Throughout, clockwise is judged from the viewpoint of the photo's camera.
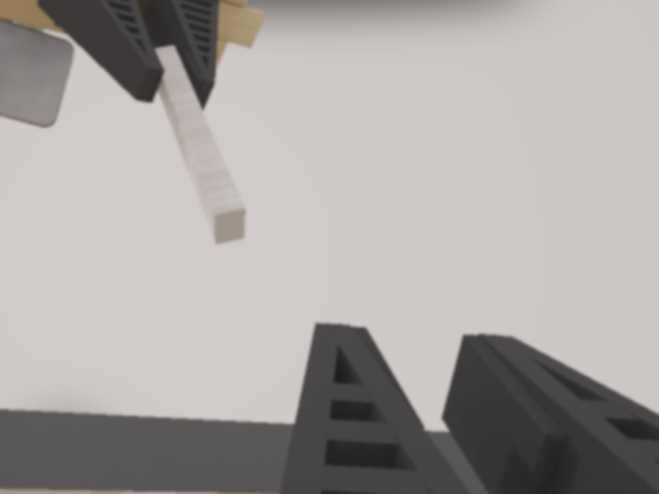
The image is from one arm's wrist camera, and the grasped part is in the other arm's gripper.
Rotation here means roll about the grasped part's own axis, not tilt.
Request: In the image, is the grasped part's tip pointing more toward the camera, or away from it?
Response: Toward

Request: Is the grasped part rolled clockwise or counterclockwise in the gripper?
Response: Counterclockwise
